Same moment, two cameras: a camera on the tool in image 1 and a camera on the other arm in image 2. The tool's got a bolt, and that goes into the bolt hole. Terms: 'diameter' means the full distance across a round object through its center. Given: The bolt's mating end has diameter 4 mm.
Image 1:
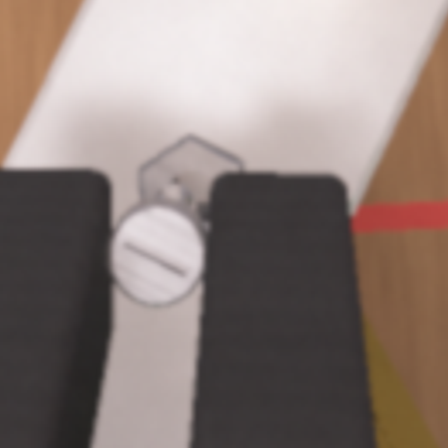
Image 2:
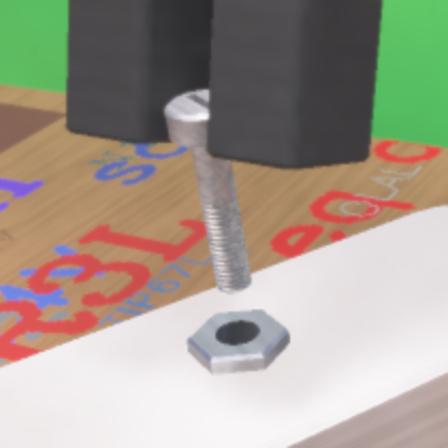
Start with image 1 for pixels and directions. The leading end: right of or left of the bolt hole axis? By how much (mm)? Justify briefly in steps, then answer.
Leading end at (174, 206), bolt hole at (192, 198)
Gap along the axis ≈ 7.0 mm
Pushed straight in, it lands at (181, 192)
Its miss has a component of 10.3 px left
Scale that way ≈ 10.38 px/mm
Offset = 10.3 / 10.38 = 1.0 mm
Final answer: Left, 1.0 mm
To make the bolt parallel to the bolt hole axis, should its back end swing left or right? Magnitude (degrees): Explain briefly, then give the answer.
Leading end at (174, 206)
20 mm back along its center line: (158, 251)
If it were straight, that would be at (149, 255)
The difference has a component of 9.0 px right
At about 13.02 px/mm, that's 9.0 / 13.02 = 0.7 mm
Its back end leans asin(0.7 / 20) = 2° that way, so its leading end points left
Final answer: Left, 2 degrees
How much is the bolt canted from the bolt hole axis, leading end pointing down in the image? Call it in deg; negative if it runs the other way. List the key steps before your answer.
Leading end at (174, 206)
20 mm back along its center line: (158, 251)
If it were straight, that would be at (149, 255)
The difference has a component of 3.7 px up in the image
At about 13.57 px/mm, that's 3.7 / 13.57 = 0.3 mm
Its back end leans asin(0.3 / 20) = 1° that way, so its leading end points down in the image
Final answer: 1
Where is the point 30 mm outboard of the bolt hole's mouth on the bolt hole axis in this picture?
(158, 272)
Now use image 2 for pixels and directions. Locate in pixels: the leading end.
(234, 284)
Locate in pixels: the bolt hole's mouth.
(237, 332)
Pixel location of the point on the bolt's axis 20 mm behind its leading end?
(204, 116)
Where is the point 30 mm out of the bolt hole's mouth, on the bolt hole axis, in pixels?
(202, 84)
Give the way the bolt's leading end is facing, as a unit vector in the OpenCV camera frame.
[0.08, 0.85, 0.52]
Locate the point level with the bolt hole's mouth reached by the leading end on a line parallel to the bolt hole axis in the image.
(241, 337)
